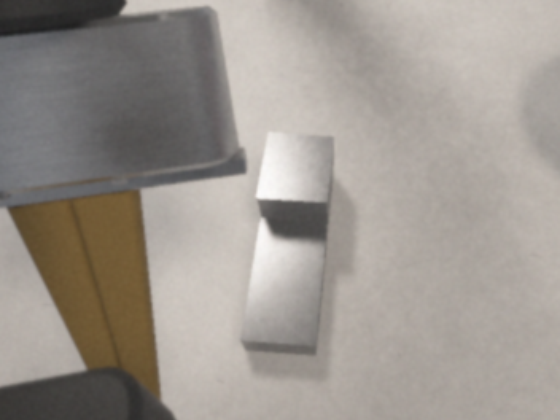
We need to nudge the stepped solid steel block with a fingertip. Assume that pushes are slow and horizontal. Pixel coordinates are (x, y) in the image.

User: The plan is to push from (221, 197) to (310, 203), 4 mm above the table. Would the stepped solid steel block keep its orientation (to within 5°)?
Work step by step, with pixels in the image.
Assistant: In the image, it goes mostly right.
The center of mass is at (294, 224). Projected to the push's height, it's at (295, 233).
The push's line passes above the center of mass.
Pushing right, above the center of mass, turns it clockwise.
Answer: No.
